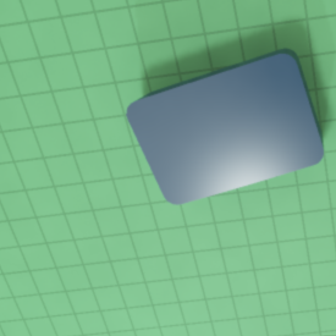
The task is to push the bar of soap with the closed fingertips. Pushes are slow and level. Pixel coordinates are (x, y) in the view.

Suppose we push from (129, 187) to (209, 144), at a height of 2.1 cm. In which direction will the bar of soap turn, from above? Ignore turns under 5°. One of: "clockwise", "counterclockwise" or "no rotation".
no rotation
